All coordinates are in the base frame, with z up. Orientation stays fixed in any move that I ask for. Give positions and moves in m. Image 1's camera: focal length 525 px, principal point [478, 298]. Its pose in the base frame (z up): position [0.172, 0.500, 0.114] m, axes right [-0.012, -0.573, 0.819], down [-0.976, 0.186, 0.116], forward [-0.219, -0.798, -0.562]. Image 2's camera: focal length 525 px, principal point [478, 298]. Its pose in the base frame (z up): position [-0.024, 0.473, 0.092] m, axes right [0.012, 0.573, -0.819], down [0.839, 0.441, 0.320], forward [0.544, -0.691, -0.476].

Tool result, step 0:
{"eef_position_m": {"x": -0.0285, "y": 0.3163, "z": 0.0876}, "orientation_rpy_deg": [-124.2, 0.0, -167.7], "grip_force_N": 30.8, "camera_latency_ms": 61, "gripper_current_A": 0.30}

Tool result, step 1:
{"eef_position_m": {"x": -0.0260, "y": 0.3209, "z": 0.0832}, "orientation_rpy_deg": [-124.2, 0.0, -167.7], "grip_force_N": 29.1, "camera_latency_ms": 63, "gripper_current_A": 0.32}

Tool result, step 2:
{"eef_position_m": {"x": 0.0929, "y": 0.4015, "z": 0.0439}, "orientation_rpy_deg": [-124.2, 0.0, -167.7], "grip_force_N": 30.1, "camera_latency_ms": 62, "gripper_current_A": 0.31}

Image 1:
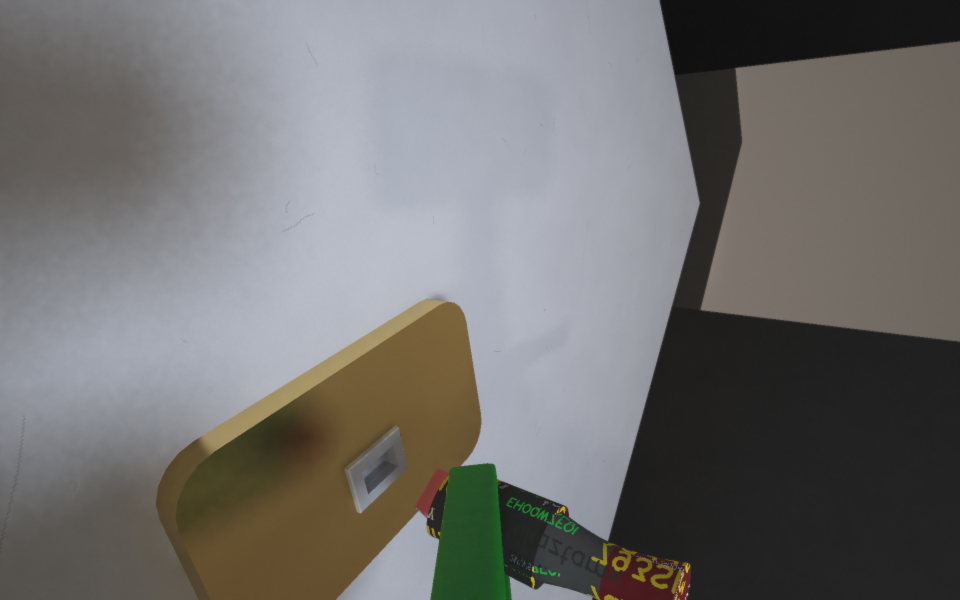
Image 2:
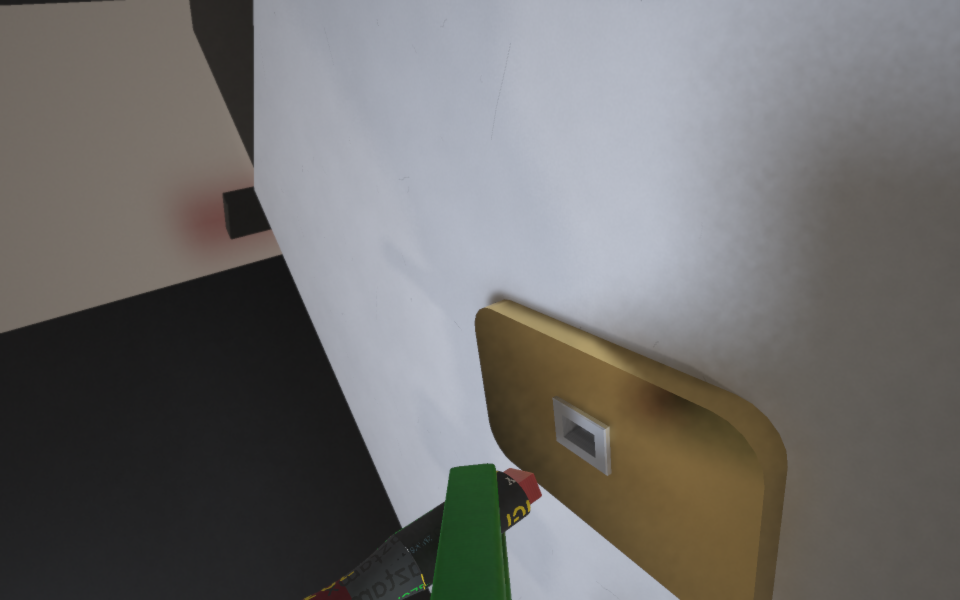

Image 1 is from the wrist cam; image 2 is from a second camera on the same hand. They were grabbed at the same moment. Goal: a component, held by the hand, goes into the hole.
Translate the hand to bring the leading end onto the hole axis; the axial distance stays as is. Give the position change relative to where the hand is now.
{"x": -0.0014, "y": -0.0024, "z": 0.0000}
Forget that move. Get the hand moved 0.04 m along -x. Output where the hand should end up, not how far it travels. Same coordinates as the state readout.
{"x": 0.0529, "y": 0.4015, "z": 0.0439}
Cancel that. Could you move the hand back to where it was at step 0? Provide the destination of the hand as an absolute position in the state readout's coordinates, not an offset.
{"x": -0.0285, "y": 0.3163, "z": 0.0876}
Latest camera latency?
62 ms
